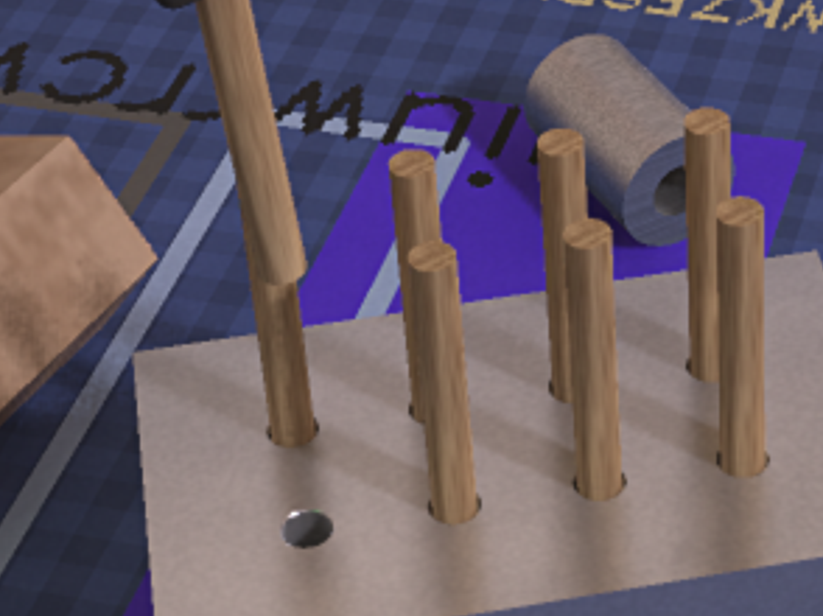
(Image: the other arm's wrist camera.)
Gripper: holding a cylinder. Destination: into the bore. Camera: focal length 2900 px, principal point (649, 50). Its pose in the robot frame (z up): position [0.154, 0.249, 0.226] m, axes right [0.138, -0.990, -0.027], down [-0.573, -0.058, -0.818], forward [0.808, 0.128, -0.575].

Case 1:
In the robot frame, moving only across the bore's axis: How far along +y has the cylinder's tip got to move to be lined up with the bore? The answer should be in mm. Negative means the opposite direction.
1.4

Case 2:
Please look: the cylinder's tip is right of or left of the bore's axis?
Right

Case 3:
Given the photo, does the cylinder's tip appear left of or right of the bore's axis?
Right

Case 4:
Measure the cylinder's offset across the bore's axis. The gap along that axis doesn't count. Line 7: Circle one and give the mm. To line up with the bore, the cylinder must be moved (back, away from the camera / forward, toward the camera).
Back, away from the camera, 2.2 mm

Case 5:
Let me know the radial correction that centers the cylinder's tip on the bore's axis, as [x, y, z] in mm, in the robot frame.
[1.8, 1.4, 0.0]

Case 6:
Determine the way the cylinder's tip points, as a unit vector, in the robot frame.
[0.05, -0.06, -1.00]

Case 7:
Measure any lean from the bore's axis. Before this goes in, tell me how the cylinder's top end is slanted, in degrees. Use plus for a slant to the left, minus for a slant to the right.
+4°

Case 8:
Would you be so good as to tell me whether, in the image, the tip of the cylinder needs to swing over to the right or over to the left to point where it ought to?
It needs to swing 4° over to the left.

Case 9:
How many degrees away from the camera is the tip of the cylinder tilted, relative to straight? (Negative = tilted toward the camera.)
2°

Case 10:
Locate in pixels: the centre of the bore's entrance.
(307, 528)

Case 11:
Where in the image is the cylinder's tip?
(282, 268)

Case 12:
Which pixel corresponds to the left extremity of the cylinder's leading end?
(257, 273)

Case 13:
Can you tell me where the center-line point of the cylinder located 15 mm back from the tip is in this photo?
(251, 133)

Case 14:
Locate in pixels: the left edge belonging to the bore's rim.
(281, 532)

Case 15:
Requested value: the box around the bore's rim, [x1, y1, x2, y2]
[281, 510, 333, 547]

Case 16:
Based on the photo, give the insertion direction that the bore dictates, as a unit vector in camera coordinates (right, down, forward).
[0.03, 0.82, 0.57]

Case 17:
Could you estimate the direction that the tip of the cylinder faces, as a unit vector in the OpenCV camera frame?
[0.09, 0.79, 0.61]

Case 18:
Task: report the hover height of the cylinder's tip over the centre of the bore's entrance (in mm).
32.8

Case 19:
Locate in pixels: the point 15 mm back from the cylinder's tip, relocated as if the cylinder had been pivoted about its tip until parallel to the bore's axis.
(263, 128)

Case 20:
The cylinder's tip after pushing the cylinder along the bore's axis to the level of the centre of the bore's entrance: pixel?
(317, 543)

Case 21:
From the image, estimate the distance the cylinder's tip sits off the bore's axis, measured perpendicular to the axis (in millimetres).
2.3
